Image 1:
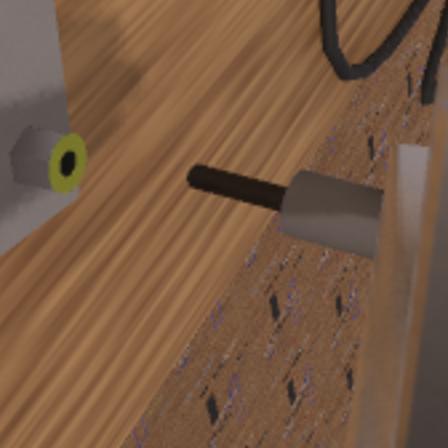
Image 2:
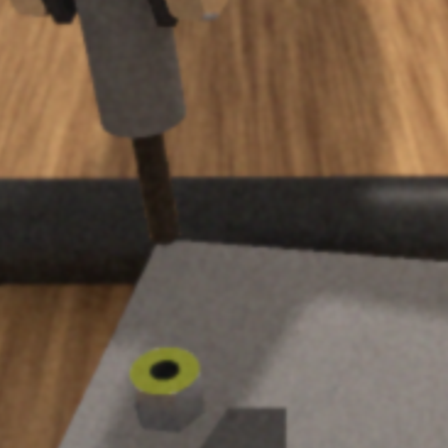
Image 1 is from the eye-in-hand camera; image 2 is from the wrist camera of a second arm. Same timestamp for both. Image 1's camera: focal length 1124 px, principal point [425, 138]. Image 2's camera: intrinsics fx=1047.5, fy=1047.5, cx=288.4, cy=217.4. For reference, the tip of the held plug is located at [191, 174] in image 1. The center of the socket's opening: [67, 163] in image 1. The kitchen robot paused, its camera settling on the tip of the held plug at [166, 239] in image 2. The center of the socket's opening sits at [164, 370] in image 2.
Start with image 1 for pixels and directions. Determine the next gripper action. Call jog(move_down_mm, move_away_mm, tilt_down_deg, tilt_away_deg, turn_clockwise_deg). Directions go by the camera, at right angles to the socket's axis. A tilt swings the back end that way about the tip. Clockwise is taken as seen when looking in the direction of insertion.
jog(2.1, 1.2, -3, -2, 0)
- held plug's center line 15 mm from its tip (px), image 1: [277, 197]
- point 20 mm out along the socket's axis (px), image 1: [175, 185]
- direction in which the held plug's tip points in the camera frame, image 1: [-0.94, -0.23, 0.27]
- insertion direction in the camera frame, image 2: [0.03, 0.83, 0.55]
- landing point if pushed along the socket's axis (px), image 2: [180, 372]
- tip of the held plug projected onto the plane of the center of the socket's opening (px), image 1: [66, 150]
